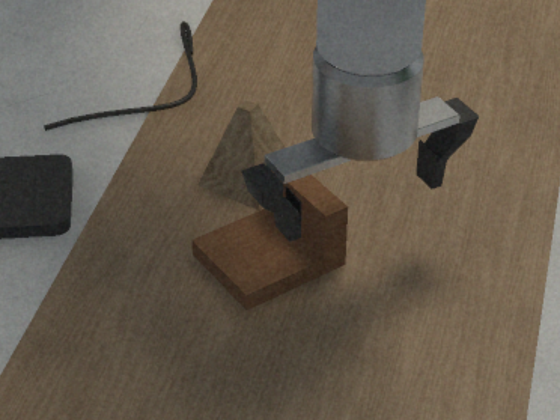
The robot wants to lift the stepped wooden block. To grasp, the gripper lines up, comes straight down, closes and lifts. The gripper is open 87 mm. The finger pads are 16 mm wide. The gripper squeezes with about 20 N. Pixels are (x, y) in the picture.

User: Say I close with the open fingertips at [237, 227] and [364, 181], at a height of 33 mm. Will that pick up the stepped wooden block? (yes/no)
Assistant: yes
